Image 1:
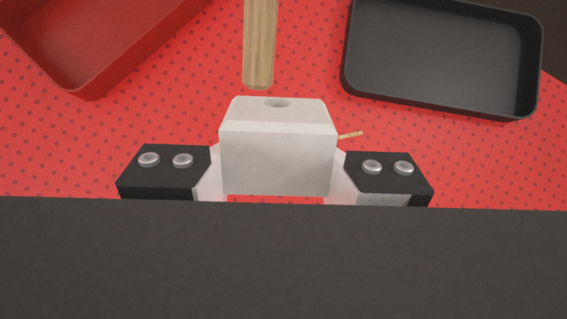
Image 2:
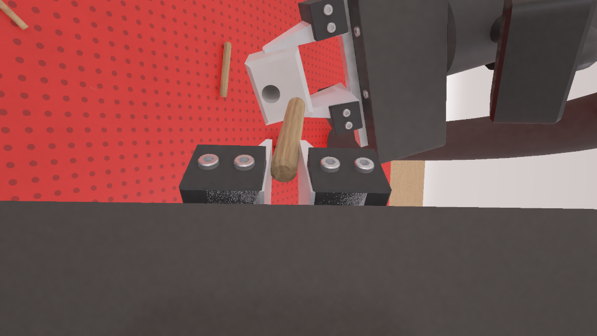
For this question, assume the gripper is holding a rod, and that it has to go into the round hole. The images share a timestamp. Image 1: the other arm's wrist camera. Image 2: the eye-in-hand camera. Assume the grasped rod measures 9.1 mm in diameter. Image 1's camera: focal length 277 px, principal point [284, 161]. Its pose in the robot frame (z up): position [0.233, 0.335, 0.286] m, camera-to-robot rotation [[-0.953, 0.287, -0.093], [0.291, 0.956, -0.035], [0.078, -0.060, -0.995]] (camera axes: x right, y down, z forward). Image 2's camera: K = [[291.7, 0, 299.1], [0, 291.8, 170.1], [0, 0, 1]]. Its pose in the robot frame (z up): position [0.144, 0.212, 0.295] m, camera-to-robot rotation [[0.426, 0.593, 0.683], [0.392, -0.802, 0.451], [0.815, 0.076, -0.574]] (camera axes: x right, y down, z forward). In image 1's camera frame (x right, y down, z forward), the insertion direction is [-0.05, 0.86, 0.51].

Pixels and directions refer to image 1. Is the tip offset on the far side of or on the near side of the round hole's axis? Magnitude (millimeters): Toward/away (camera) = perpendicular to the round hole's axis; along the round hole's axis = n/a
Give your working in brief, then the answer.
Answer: Image 1: tip at [257, 88], round hole at [277, 102]
Image 2: tip at [296, 104], round hole at [270, 94]
Let g be the gap along the axis, d the offset away from image 1's camera, and s the offset to the right in image 1
s ≈ -6.7 mm
In image 1 it looks 4.0 mm out along the axis: 0.95 g + 0.32 d + 0.01 s = 4.0
In image 2 it looks 14.0 mm across the axis (right is positive): -0.9 d - 0.43 s = 14.0
Solving: g = 8.4 mm, d = -12.4 mm
Answer: 12.4 mm to the near side

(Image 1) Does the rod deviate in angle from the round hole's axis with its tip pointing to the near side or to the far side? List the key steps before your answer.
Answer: If it were straight, the rod would be seen about 74° from end-on
It's seen about 79° from end-on
Its rear end leans 79 - 74 = 5° to the far side, so its tip points to the near side
Answer: near side

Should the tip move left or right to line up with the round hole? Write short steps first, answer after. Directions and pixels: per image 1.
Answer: Tip at [257, 88], round hole at [277, 102]
Gap along the axis ≈ 8.5 mm
Pushed straight in, it lands at [257, 114]
Its miss has a component of 20.0 px left
Scale that way ≈ 2.97 px/mm
Offset = 20.0 / 2.97 = 6.7 mm
Answer: right

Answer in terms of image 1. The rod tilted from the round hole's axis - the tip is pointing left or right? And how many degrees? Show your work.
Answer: Tip at [257, 88]
20 mm back along its center line: [260, 13]
If it were straight, that would be at [257, 13]
The difference has a component of 3.4 px right
At about 3.75 px/mm, that's 3.4 / 3.75 = 0.9 mm
Its rear end leans asin(0.9 / 20) = 3° that way, so its tip points left
Answer: 3° left
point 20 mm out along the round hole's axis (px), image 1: [279, 42]
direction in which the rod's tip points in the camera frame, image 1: [-0.09, 0.90, 0.42]
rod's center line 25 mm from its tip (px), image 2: [293, 122]
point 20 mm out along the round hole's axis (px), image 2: [269, 106]
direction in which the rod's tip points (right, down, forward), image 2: [0.06, -0.51, 0.86]
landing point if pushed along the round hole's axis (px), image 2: [296, 99]
